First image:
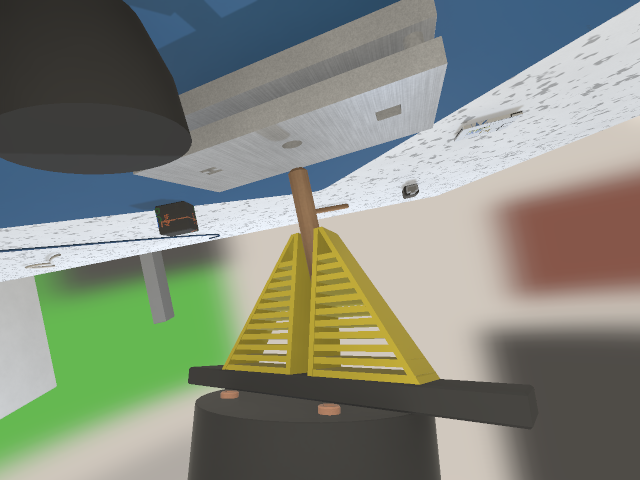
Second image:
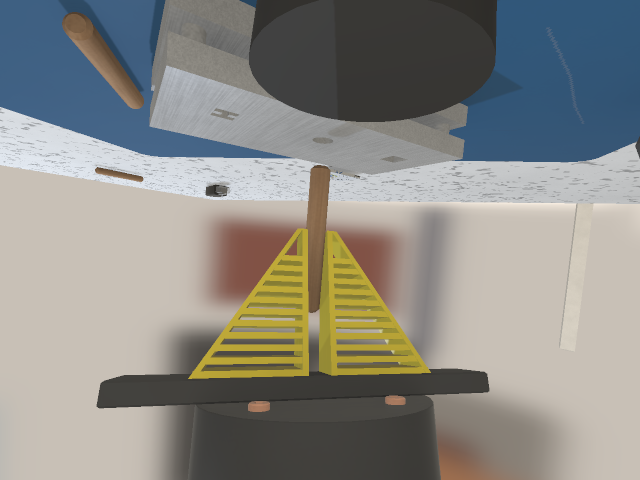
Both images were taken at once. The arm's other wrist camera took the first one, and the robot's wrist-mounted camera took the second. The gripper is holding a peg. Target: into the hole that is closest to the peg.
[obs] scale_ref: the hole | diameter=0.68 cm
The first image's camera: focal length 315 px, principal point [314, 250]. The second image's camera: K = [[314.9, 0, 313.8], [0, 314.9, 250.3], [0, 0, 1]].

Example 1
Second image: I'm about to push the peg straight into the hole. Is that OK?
Yes. It's lined up and straight, so slide it straight in.
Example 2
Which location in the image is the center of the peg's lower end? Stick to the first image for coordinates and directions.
[297, 169]
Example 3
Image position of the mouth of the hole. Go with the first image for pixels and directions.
[292, 144]
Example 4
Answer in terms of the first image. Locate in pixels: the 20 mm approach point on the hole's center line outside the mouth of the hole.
[304, 203]
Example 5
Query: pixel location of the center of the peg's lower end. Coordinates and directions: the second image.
[320, 166]
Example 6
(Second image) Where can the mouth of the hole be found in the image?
[322, 140]
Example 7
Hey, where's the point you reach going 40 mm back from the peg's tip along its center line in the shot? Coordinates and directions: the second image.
[311, 288]
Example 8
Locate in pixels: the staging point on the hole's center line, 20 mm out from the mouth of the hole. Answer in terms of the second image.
[317, 202]
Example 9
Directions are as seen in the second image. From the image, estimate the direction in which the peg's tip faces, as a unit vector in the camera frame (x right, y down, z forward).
[0.08, -1.00, -0.05]
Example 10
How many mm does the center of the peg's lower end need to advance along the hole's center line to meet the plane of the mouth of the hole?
8.4 mm
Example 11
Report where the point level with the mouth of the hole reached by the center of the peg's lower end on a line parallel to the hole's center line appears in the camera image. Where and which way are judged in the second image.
[323, 140]
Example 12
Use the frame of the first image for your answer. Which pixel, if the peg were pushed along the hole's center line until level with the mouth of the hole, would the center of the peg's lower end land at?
[291, 144]
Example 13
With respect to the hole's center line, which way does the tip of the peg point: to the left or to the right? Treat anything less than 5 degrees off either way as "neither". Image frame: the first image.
neither
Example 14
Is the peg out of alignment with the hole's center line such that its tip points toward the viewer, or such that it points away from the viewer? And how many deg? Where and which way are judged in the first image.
0 degrees
